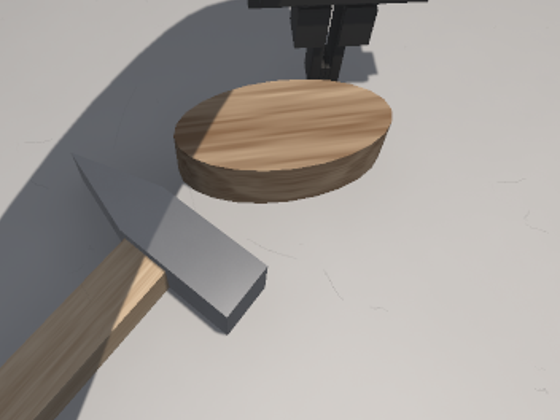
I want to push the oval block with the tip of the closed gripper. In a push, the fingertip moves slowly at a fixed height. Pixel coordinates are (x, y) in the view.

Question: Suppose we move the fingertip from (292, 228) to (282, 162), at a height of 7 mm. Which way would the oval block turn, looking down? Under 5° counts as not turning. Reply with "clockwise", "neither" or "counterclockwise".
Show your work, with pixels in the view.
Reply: In the view, it goes mostly up.
The center of mass is at (281, 141). Projected to the push's height, it's at (280, 151).
The push's line passes through the center of mass.
Pushing up, through the center of mass, slides it with almost no turn.
Answer: neither
